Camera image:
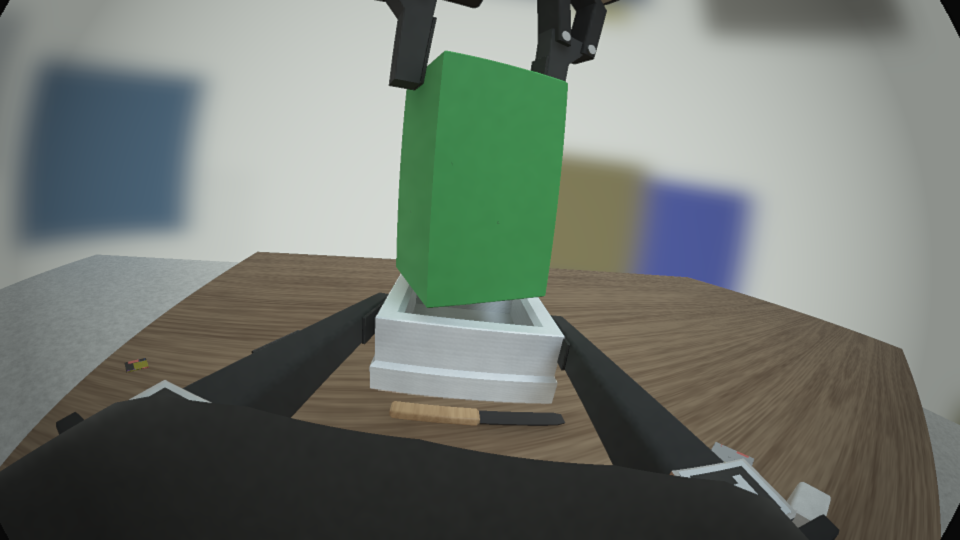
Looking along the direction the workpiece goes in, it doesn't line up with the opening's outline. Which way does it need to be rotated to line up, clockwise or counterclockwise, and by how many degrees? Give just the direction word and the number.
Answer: clockwise 22
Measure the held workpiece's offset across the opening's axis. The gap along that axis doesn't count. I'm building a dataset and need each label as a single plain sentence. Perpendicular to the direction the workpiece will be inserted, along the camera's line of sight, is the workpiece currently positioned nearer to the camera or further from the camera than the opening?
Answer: It is positioned nearer to the camera.
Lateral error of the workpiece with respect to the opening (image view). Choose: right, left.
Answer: Left
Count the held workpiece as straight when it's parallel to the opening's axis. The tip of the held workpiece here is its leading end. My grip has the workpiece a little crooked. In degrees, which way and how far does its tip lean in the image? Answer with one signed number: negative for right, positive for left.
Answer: -3°
